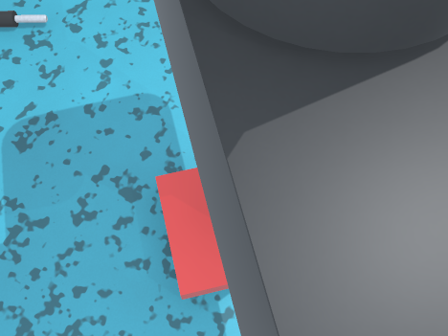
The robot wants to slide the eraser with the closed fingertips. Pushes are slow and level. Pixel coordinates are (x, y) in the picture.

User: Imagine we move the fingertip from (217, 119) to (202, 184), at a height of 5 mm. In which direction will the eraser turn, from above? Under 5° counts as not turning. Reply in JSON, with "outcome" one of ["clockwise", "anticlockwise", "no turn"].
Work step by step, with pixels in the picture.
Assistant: In the picture, it goes mostly down.
The center of mass is at (192, 231).
The push's line passes through the center of mass.
Pushing down, through the center of mass, slides it with almost no turn.
Answer: {"outcome": "no turn"}
